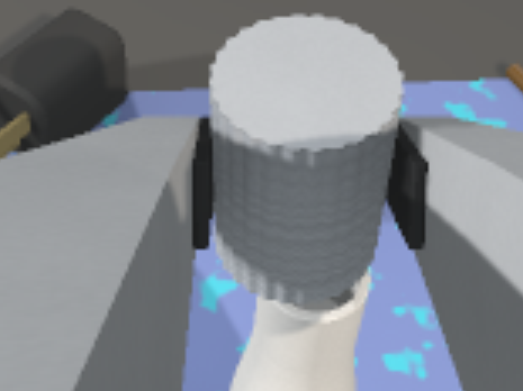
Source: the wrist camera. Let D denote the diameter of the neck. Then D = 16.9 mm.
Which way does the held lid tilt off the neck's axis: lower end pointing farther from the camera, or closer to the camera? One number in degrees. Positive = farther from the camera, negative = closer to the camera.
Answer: 0

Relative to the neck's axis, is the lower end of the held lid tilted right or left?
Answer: right

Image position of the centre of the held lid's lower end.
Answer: (295, 235)

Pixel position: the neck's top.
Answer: (315, 273)

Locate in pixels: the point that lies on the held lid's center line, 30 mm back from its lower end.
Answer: (305, 89)

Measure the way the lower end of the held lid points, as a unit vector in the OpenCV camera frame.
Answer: [-0.02, 0.66, 0.75]

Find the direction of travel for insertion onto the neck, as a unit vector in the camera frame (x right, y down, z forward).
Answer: [-0.07, 0.66, 0.75]

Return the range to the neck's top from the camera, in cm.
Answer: 15.4 cm

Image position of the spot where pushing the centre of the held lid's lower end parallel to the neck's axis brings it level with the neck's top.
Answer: (290, 272)
